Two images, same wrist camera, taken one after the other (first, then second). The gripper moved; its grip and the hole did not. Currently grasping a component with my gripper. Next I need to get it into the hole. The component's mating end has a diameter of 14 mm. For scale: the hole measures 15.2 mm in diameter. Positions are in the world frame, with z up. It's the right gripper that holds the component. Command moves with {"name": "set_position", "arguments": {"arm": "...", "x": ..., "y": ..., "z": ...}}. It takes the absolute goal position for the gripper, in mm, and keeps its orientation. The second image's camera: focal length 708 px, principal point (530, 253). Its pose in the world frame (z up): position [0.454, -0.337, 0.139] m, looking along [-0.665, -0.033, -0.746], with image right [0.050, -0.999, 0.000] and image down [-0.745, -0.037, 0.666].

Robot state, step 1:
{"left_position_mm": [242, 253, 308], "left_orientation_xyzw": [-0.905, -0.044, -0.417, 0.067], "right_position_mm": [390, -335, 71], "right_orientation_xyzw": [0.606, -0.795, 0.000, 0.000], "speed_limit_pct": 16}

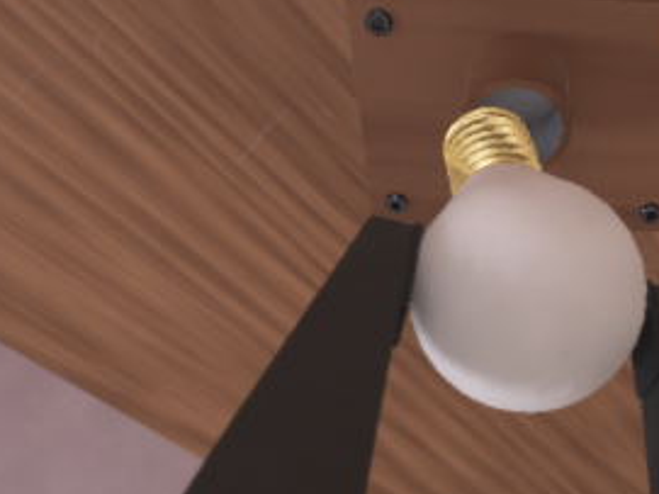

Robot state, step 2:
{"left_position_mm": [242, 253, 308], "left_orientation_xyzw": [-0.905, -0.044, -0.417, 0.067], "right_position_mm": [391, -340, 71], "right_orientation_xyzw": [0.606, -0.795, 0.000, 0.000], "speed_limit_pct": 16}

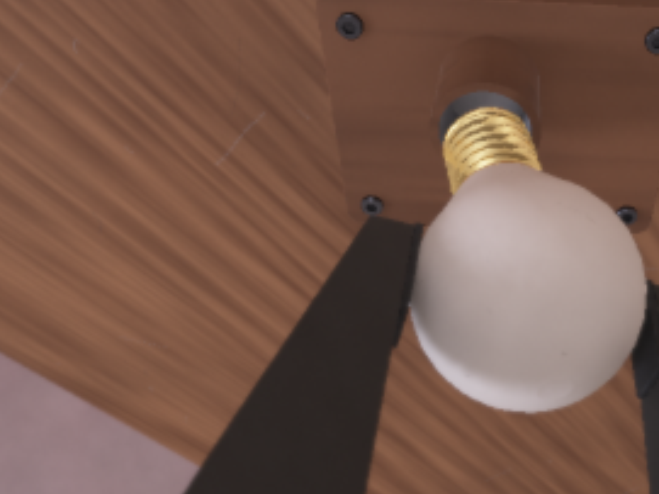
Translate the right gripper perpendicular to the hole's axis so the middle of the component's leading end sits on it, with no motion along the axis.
{"name": "set_position", "arguments": {"arm": "right", "x": 390, "y": -340, "z": 71}}
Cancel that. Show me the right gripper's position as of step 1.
[390, -335, 71]
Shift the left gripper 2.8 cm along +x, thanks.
{"name": "set_position", "arguments": {"arm": "left", "x": 270, "y": 253, "z": 308}}
